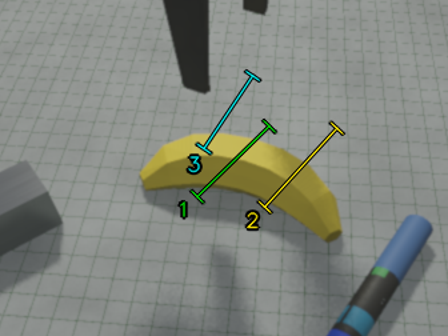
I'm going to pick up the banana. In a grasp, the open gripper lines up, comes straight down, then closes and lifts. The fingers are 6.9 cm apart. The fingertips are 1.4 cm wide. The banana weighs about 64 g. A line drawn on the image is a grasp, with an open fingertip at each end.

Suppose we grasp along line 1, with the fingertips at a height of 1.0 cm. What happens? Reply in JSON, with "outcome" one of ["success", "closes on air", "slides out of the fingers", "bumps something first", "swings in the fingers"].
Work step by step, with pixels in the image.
Open fingertips: (197, 196) and (269, 126)
Way in: clear.
The fingers overlap it by 1.9 cm from their tips.
Width at the pads: 3.9 cm
Once gripped, the pads press on it about 5° from head-on.
Weight: about 64 g
Center of mass: (245, 174), 1.5 cm horizontally from the middle of where it's gripped
The pads can hold that.
Answer: {"outcome": "success"}
